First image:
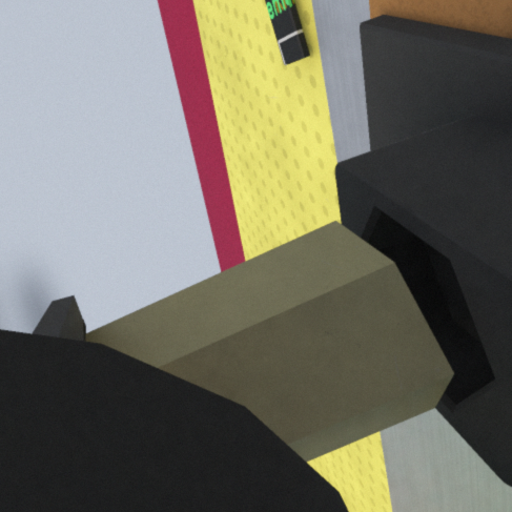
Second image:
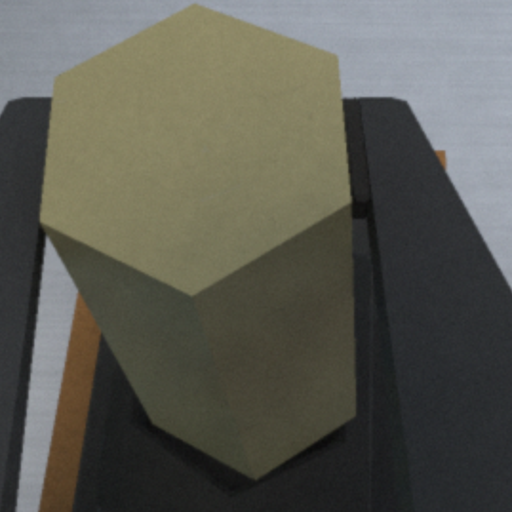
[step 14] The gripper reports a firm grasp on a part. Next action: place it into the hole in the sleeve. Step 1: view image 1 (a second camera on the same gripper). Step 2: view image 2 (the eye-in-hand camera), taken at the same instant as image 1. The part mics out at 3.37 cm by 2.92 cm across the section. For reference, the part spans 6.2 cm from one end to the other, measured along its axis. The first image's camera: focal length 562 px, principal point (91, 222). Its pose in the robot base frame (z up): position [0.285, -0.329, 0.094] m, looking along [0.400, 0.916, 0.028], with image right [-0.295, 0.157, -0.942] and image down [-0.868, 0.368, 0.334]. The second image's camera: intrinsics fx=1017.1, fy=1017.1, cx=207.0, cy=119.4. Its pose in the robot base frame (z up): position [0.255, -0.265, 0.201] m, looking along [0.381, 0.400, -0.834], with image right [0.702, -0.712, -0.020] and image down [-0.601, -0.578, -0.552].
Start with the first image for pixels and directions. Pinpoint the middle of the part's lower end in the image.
(383, 311)
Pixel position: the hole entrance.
(413, 308)
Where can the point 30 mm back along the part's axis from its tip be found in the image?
(217, 384)
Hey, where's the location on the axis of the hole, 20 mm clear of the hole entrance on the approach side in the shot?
(299, 347)
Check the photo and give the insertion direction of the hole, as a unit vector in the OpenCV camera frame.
[0.94, -0.33, -0.03]
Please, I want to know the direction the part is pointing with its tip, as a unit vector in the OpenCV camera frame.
[0.90, -0.42, -0.07]
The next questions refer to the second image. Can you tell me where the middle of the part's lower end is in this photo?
(252, 363)
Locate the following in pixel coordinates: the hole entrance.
(241, 373)
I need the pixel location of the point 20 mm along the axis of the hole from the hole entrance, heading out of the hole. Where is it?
(242, 322)
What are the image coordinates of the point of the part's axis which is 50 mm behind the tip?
(209, 197)
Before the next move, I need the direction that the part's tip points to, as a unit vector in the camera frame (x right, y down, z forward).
[0.13, 0.55, 0.82]
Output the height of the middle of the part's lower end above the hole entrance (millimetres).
5.0 mm
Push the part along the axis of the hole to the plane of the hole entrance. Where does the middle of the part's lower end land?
(251, 374)
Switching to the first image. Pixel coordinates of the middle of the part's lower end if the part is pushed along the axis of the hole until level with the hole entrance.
(413, 301)
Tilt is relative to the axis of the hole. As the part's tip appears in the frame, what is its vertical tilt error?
Tip tilted up
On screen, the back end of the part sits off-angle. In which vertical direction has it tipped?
Down
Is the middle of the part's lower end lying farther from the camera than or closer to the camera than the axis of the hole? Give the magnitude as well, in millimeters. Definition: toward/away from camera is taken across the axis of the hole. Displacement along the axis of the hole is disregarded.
Closer, 1.1 mm
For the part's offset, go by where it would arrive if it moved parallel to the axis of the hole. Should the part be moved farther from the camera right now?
Yes
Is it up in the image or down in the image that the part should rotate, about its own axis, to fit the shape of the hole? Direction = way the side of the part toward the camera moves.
Down
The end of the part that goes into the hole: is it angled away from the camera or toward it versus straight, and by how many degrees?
Toward the camera, 4°
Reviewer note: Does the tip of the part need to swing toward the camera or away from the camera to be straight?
The tip needs to swing 4° away from the camera.
